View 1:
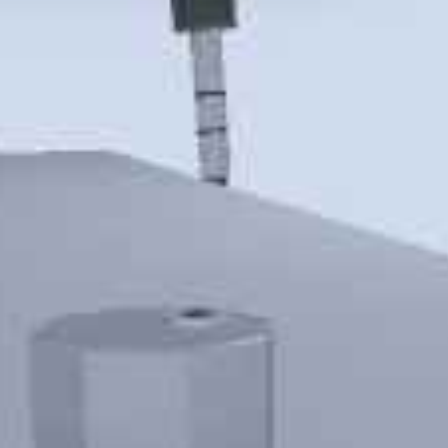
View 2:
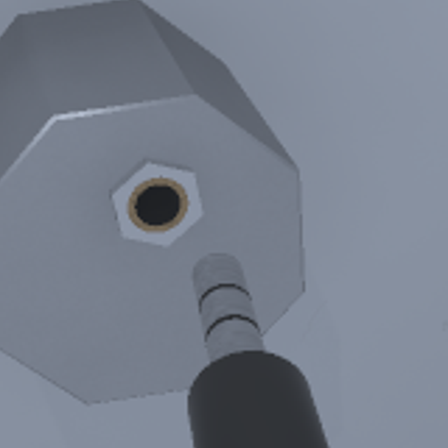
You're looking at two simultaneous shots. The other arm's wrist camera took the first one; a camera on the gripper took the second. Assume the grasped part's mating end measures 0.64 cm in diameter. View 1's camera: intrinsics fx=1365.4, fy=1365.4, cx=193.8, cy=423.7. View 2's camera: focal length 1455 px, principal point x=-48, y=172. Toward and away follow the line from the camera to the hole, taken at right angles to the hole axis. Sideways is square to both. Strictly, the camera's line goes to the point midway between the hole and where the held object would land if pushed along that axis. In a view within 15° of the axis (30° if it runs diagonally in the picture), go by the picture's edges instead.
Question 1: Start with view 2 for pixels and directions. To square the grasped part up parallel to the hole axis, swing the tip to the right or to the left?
left

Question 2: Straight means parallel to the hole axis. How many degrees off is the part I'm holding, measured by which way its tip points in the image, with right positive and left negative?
6°
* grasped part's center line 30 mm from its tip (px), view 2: x=249, y=403

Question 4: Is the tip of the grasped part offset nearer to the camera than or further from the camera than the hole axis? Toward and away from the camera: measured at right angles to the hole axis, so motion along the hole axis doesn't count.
nearer
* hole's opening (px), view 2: x=157, y=205
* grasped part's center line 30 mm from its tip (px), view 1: x=205, y=29
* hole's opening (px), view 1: x=197, y=313
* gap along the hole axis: 28 mm
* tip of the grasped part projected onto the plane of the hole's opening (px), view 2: x=171, y=179
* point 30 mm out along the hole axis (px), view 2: x=204, y=306
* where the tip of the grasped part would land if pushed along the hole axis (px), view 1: x=217, y=312
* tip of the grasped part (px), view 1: x=215, y=178
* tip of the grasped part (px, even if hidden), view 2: x=216, y=271
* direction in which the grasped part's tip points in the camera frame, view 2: [0.05, -0.41, 0.91]
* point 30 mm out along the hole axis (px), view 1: x=195, y=170

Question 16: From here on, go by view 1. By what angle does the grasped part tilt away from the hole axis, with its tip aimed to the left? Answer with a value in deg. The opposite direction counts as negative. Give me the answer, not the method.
-3

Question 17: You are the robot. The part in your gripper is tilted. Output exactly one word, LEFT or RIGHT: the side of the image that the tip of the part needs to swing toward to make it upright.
LEFT

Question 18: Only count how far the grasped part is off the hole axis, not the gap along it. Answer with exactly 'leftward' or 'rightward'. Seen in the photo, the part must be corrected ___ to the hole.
leftward

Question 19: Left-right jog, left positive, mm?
4 mm
